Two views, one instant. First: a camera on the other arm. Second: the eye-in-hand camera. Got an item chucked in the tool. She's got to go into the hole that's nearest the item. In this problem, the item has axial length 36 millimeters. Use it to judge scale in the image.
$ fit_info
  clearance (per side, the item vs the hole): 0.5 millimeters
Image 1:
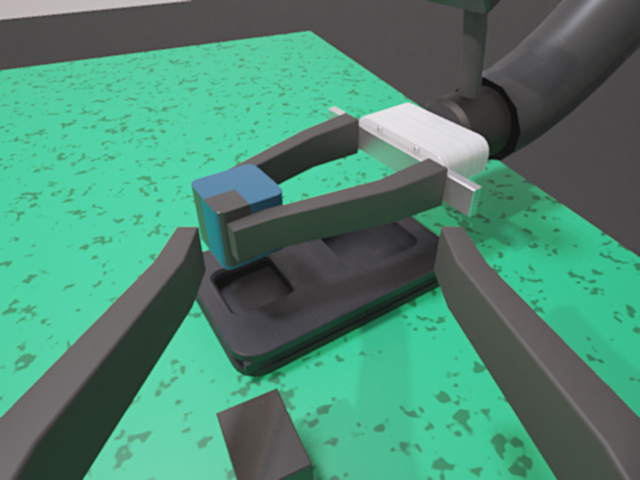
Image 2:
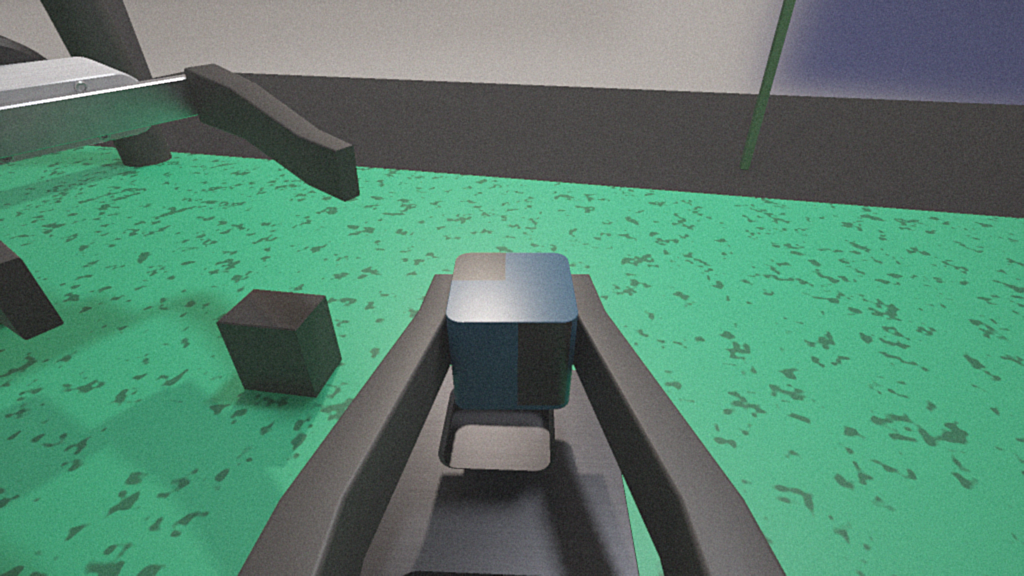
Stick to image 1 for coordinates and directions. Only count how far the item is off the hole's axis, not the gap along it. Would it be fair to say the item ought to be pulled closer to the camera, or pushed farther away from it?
pulled
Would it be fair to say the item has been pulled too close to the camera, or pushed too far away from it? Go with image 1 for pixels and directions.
pushed
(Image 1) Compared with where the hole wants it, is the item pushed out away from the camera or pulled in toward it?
Pushed out
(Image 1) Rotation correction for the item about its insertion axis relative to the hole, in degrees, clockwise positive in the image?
+2
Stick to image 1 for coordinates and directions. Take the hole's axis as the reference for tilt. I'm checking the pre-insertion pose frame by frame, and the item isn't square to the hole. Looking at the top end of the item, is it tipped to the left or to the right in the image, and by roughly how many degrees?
To the right, about 2°
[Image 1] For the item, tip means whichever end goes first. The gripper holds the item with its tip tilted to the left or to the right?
The tip is tilted to the left.
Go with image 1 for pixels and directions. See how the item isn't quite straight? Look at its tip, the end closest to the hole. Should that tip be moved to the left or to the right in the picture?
Right
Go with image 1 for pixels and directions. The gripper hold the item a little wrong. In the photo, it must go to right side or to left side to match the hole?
Right side
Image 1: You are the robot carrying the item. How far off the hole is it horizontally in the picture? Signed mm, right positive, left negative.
-2.0 mm
